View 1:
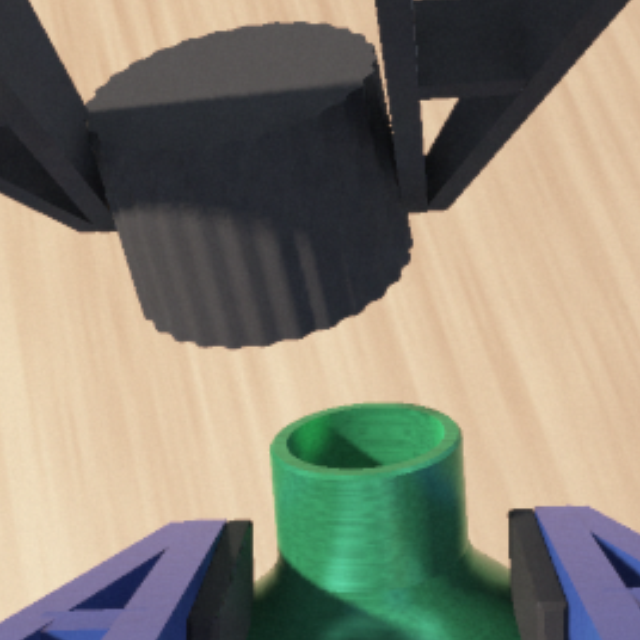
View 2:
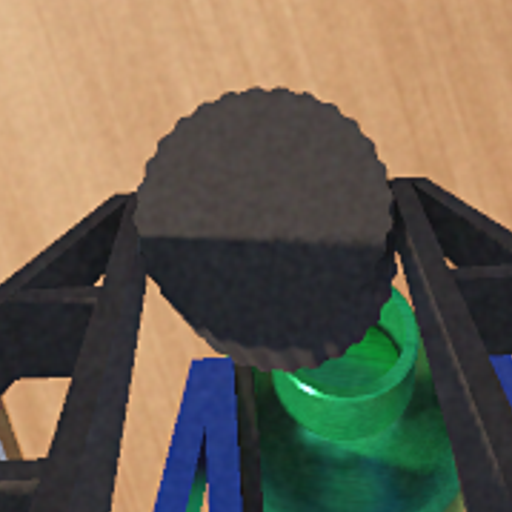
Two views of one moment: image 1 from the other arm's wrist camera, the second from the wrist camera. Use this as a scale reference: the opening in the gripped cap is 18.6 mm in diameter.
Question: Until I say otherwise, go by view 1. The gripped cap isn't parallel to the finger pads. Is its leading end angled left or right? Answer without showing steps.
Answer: right
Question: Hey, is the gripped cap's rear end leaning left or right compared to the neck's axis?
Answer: left
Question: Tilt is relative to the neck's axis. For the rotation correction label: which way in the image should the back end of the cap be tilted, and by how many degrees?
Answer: Right, 7°
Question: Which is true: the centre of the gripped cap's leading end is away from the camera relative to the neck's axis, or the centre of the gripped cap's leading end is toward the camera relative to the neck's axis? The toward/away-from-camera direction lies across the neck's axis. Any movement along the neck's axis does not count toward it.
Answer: away
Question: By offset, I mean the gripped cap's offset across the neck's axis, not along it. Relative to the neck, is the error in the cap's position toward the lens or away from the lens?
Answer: Away from the lens
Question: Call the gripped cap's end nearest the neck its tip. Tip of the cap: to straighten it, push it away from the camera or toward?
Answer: Toward
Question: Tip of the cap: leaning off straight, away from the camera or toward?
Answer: Away
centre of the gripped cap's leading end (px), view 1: (276, 265)
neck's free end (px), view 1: (365, 436)
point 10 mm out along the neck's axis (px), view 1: (357, 324)
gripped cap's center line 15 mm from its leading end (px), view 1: (237, 107)
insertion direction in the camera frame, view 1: [0.06, 0.99, 0.15]
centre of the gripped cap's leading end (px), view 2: (282, 256)
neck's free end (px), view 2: (344, 330)
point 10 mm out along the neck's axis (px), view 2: (345, 283)
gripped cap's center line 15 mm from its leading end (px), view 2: (264, 214)
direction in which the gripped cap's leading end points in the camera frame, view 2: [0.14, 0.42, 0.89]
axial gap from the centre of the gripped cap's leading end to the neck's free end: 15.6 mm
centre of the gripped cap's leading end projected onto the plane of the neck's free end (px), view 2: (286, 331)
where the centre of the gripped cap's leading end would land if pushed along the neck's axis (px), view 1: (290, 439)
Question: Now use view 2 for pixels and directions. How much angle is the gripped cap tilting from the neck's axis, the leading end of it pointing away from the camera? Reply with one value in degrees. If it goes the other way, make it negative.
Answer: 18
